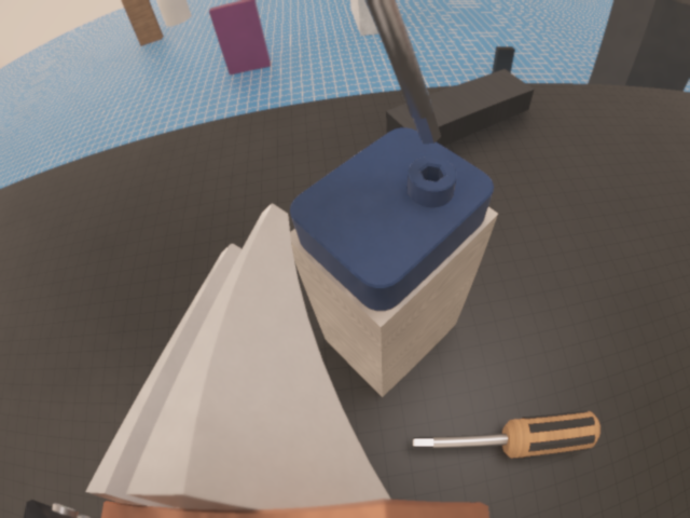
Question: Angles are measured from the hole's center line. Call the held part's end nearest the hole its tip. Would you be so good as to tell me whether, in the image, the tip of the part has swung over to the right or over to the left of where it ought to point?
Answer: It has swung 17° over to the right.

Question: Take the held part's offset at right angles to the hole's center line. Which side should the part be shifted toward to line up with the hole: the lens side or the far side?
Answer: the lens side

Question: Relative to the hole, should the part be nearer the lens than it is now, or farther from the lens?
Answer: Nearer

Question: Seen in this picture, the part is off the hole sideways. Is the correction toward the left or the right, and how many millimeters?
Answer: Toward the right, 2 mm
